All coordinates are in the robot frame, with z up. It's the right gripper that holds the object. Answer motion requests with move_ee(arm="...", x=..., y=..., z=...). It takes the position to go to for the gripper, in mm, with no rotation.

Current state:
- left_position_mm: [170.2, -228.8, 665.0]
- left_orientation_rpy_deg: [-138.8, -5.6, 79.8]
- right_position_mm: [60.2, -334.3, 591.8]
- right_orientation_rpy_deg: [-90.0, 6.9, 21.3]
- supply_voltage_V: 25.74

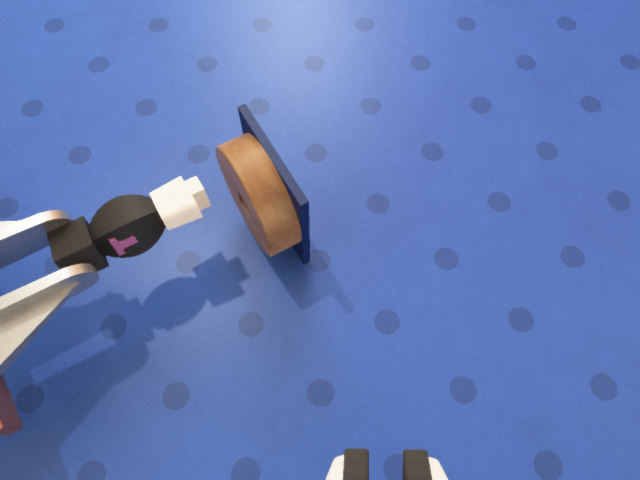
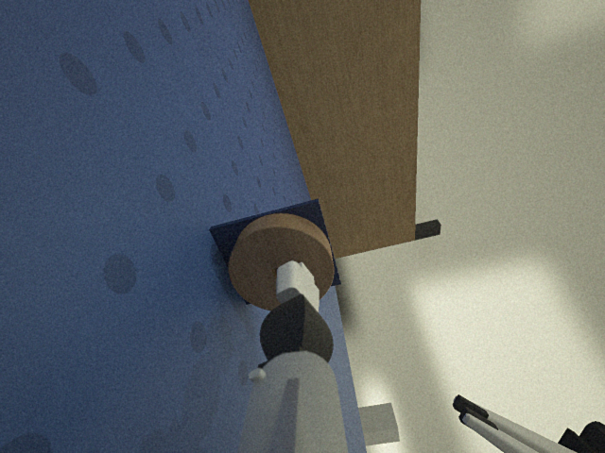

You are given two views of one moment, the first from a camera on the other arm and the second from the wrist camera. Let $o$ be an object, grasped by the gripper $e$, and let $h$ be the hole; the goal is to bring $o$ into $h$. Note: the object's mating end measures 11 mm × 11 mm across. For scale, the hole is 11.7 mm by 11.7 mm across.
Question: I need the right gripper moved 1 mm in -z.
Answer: move_ee(arm="right", x=60.2, y=-334.3, z=590.8)
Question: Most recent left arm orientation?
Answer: [-138.8, -5.6, 79.8]
